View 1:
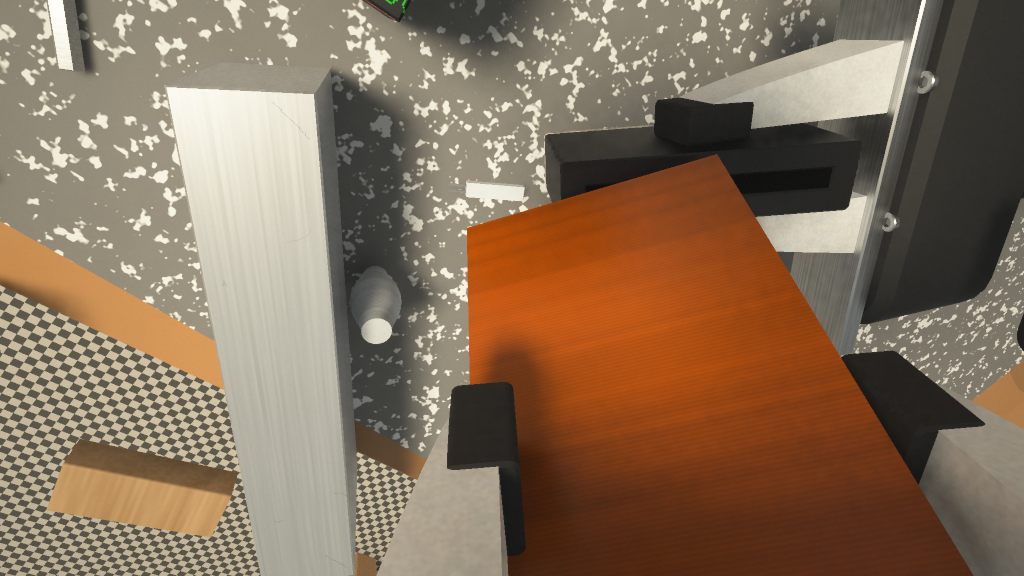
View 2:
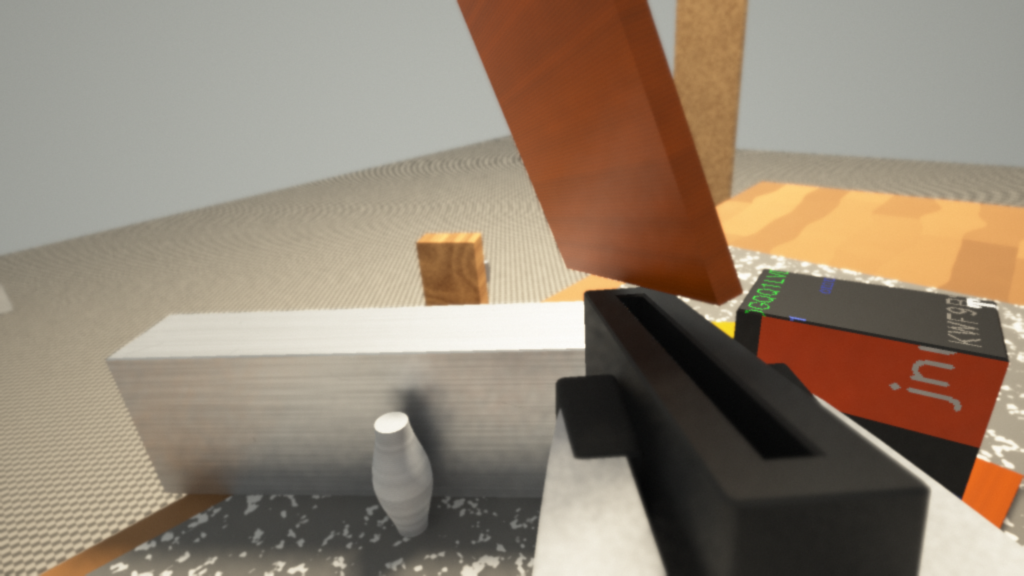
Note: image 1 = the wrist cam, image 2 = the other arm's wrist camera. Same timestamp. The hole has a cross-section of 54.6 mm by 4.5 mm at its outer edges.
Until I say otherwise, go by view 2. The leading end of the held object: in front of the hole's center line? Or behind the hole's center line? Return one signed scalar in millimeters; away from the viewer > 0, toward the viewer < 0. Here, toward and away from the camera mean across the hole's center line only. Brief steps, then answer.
View 2: leading end at (632, 278), hole at (681, 345)
View 1: leading end at (588, 199), hole at (709, 187)
Let g be the gap along the axis, d the offset away from view 2's camera, and s the offset to the right in view 2
s ≈ -7.3 mm
In view 2 it looks 11.6 mm out along the axis: 0.94 g + 0.34 d + 0.02 s = 11.6
In view 1 it looks -18.1 mm out along the axis: 0.46 g - 0.83 d - 0.32 s = -18.1
Solving: g = 3.0 mm, d = 26.3 mm
Answer: 26.3
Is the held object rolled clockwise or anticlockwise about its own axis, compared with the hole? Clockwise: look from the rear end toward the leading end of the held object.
Anticlockwise
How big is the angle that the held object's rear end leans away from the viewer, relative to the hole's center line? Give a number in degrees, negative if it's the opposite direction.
-6
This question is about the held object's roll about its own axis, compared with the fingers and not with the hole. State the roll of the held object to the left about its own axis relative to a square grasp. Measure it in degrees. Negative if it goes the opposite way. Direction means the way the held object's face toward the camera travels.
-15
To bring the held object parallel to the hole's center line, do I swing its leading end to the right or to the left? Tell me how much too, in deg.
19° left
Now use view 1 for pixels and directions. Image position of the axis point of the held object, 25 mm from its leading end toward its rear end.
(611, 282)
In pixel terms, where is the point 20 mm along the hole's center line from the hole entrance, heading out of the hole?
(749, 216)
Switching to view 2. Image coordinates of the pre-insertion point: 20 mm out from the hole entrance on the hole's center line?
(684, 192)
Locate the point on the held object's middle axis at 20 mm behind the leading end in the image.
(592, 173)
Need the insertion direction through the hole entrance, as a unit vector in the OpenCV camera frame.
[0.06, 0.97, 0.23]
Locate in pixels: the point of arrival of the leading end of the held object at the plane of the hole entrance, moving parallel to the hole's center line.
(632, 294)
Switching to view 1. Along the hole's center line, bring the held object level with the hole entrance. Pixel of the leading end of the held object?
(586, 195)
